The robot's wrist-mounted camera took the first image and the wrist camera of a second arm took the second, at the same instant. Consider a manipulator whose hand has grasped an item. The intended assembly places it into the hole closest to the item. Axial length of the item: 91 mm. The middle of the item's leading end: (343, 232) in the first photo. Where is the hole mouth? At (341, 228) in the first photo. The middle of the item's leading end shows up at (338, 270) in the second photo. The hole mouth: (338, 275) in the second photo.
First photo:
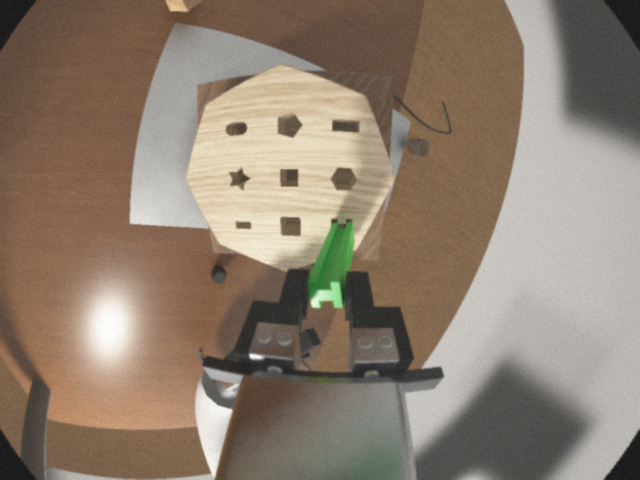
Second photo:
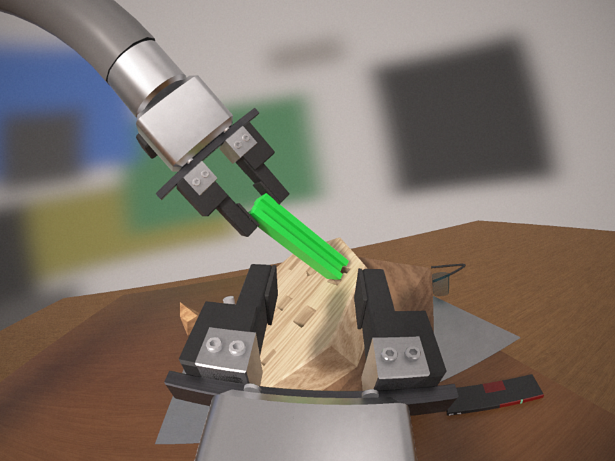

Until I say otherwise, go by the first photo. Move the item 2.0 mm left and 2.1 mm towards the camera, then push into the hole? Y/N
No. Swing the item's tail end 9 degrees right, pivoting on its tip. Twist it 10 degrees clockwise, as seen from its tail end. Then make that move, and push it straight in.
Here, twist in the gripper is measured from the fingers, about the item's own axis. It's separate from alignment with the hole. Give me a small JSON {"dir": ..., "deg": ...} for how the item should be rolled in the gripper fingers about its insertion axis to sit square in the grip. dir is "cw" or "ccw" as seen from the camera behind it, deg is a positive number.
{"dir": "cw", "deg": 10}
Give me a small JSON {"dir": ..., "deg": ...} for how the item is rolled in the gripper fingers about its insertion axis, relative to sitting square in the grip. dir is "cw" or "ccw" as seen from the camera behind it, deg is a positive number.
{"dir": "ccw", "deg": 10}
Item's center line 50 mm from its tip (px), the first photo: (335, 259)
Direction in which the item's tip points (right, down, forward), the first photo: [0.20, -0.42, 0.89]
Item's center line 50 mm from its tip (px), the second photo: (295, 237)
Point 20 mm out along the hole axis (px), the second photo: (324, 259)
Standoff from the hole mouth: 4.0 mm
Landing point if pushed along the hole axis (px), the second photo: (340, 273)
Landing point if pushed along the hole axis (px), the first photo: (343, 230)
